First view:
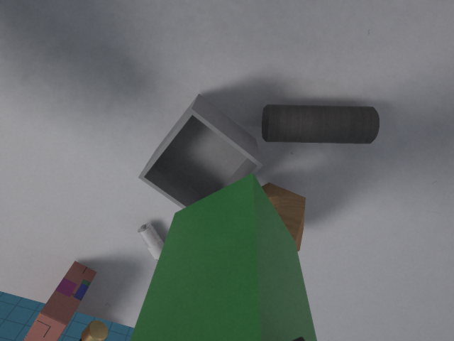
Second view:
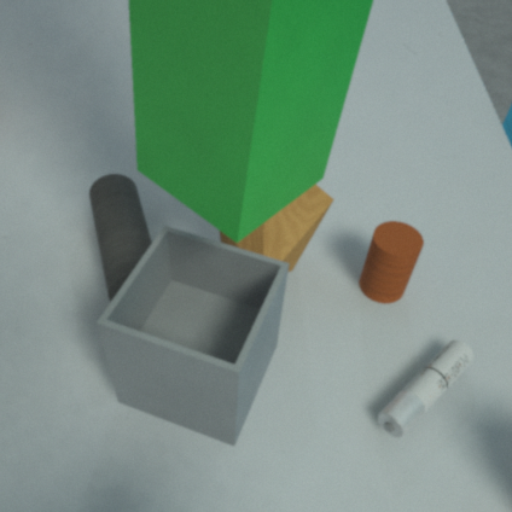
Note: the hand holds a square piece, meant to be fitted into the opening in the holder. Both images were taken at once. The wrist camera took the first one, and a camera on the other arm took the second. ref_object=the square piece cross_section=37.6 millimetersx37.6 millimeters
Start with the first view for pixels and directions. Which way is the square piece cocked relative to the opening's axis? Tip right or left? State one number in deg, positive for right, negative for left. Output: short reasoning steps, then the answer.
Tip at [235, 227]
50 mm back along its center line: [231, 320]
If it were straight, that would be at [239, 312]
The difference has a component of 7.3 px left
At about 3.36 px/mm, that's 7.3 / 3.36 = 2.2 mm
Its tail end leans asin(2.2 / 50) = 3° that way, so its tip points right
=> 3
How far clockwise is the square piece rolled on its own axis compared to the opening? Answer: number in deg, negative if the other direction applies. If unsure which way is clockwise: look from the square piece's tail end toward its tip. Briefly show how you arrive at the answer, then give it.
Across its tip, its midline runs from [198, 245] to [275, 208]
Matched to the opening, that would run from [208, 254] to [265, 197]
So it's rolled about 20° clockwise
=> 20
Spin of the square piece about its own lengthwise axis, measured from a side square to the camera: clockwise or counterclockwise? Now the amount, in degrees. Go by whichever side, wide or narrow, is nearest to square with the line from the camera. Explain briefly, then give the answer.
Across its tip, its midline runs from [198, 245] to [275, 208]
Square to the camera, that would run from [191, 225] to [280, 229]
So it's rolled about 32° counterclockwise
=> Counterclockwise, 32 deg
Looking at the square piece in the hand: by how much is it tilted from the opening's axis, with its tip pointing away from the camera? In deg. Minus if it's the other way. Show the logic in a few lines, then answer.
Tip at [235, 227]
50 mm back along its center line: [231, 320]
If it were straight, that would be at [239, 312]
The difference has a component of 8.0 px farther from the camera
At about 2.67 px/mm, that's 8.0 / 2.67 = 3.0 mm
Its tail end leans asin(3.0 / 50) = 3° that way, so its tip points closer to the camera
=> -3
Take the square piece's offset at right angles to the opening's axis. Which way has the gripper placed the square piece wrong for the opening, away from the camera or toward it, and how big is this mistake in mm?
Away from the camera, 14.0 mm.
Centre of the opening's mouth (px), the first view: [200, 171]
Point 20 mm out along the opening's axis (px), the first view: [197, 187]
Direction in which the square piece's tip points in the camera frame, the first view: [0.05, -0.40, 0.91]
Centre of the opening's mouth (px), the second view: [197, 291]
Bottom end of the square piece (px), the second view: [232, 174]
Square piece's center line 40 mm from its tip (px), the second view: [248, 38]
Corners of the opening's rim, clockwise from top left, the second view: [167, 230], [281, 265], [234, 364], [106, 319]
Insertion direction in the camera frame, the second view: [-0.04, 0.64, 0.77]
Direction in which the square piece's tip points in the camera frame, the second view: [-0.11, 0.61, 0.78]
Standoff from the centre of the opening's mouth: 27.7 mm
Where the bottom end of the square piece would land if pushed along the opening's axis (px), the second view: [230, 243]
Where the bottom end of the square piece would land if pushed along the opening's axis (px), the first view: [234, 199]
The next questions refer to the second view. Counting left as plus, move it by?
9.9 mm
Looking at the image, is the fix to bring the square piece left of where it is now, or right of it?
The fix is to bring it left.
